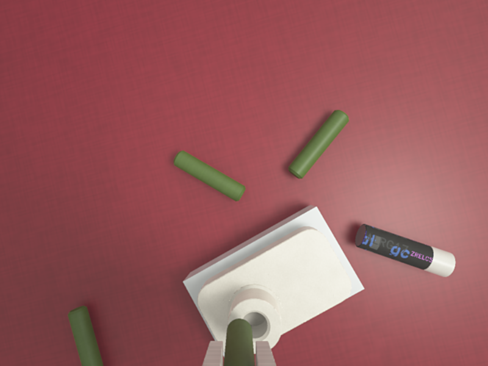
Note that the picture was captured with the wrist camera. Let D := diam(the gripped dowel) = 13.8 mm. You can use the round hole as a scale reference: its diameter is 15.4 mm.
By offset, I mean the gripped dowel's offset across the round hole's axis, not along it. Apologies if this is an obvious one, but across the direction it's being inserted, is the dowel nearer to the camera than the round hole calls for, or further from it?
nearer

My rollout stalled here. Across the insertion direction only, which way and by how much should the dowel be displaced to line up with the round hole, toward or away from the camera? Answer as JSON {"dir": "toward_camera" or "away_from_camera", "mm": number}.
{"dir": "away_from_camera", "mm": 1.6}

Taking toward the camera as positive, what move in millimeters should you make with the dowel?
-1.6 mm

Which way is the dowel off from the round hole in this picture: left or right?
left

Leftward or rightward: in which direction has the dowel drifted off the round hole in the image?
Leftward

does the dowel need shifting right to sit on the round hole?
yes

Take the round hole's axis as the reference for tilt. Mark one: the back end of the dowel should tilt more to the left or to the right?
left

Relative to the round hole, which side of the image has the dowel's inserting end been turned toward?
Left

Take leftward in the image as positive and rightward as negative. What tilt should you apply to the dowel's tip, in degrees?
-3.3°
